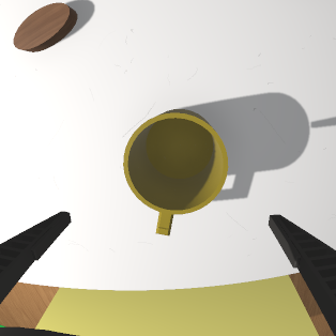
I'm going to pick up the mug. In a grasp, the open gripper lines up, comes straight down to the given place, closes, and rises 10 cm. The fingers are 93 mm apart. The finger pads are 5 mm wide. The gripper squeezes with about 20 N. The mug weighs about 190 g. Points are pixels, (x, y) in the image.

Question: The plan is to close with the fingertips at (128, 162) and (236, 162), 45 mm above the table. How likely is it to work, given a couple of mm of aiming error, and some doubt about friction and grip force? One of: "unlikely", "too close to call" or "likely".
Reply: likely
